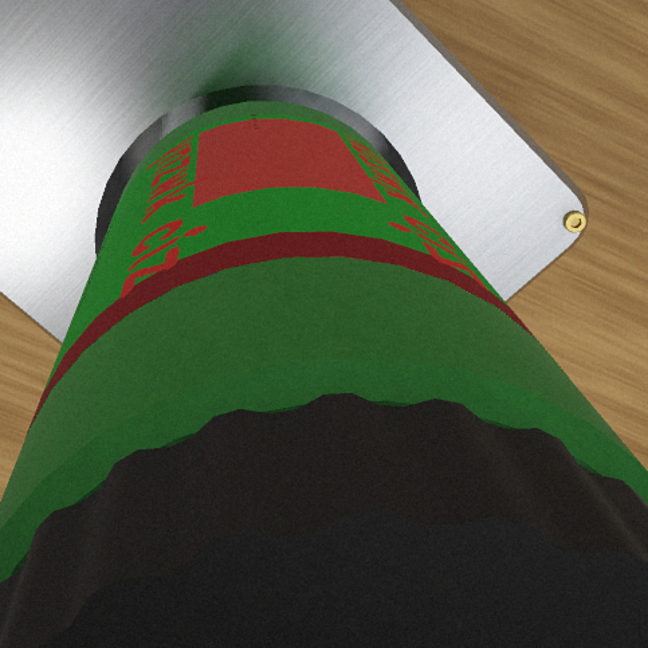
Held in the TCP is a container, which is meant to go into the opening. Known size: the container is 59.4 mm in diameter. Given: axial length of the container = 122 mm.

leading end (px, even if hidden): (262, 245)
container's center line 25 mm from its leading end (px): (270, 294)
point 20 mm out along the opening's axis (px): (263, 288)
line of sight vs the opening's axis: 22°
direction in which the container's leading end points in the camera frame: [-0.03, -0.24, 0.97]
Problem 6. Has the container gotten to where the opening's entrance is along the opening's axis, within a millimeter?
no
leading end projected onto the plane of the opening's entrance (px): (261, 233)
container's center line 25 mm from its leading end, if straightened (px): (266, 300)
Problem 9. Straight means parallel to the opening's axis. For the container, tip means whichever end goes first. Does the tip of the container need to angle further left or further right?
Further right
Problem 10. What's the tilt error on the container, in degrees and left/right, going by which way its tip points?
2° left
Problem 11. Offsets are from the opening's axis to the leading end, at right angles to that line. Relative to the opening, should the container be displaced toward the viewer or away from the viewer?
Away from the viewer
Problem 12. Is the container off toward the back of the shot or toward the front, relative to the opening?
Toward the front
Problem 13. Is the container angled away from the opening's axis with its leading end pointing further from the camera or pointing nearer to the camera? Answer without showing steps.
further
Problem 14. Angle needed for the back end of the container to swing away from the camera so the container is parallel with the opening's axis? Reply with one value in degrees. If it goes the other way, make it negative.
2
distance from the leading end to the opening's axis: 3 mm
